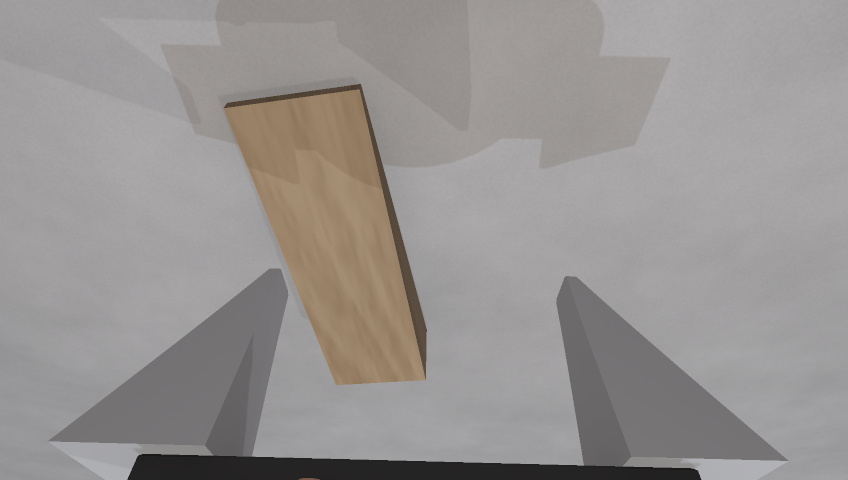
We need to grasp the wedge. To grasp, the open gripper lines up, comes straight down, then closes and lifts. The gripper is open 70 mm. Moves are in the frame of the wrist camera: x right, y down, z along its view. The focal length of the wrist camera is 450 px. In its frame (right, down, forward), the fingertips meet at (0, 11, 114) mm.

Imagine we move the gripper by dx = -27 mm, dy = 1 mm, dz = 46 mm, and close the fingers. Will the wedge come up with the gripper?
Yes.

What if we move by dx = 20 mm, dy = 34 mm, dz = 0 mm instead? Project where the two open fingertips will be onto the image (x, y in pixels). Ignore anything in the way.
(365, 415) and (641, 422)

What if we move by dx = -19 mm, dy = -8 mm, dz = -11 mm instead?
(187, 251) and (492, 259)

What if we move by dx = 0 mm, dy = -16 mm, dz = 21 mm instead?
(306, 221) and (539, 228)

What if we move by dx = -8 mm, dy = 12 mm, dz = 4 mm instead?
(256, 326) and (523, 333)

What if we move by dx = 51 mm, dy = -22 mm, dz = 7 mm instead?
(481, 196) and (741, 203)

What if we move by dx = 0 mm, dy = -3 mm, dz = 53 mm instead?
(329, 260) and (517, 265)
